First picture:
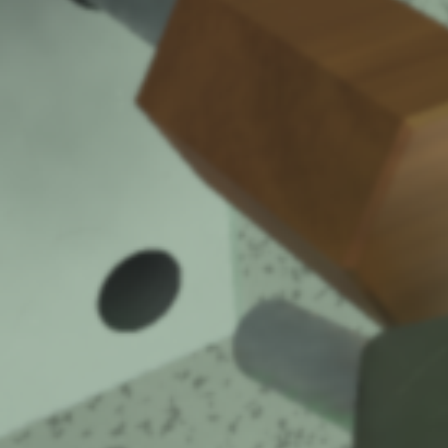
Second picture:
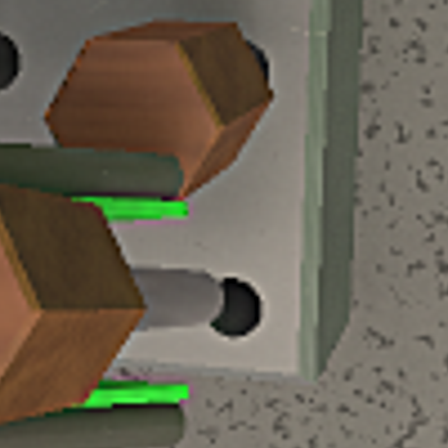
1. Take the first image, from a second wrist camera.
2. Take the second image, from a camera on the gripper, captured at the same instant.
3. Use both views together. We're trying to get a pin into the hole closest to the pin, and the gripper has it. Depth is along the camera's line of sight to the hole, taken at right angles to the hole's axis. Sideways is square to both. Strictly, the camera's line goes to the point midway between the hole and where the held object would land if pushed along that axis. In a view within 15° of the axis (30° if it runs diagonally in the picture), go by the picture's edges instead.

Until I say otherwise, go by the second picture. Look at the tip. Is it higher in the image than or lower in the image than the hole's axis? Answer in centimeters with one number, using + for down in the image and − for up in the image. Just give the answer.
-0.7

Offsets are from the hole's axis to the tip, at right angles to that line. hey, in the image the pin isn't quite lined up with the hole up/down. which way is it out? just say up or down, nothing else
up

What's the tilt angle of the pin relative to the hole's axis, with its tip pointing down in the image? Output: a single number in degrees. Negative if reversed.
+15

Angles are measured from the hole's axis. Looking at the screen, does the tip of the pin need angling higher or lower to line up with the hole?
Higher

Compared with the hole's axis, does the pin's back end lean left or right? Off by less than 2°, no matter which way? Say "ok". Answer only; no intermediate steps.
ok

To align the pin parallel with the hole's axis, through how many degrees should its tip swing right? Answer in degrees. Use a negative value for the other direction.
+1

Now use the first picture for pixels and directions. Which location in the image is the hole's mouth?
(140, 291)

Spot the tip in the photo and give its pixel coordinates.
(269, 339)

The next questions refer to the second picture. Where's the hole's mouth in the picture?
(232, 308)

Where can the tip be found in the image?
(196, 298)

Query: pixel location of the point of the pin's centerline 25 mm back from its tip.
(134, 298)

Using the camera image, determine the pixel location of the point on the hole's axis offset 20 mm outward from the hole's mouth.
(192, 354)

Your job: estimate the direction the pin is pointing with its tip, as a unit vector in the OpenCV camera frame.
[0.14, 0.00, 0.99]

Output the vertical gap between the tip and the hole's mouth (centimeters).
2.0

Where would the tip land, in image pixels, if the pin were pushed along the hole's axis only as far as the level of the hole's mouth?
(236, 256)

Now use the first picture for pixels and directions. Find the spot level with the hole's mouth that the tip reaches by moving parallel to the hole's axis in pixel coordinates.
(137, 221)

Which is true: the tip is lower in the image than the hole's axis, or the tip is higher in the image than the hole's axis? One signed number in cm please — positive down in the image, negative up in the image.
-0.4

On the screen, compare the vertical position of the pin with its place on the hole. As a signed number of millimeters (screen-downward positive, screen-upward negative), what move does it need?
+4 mm
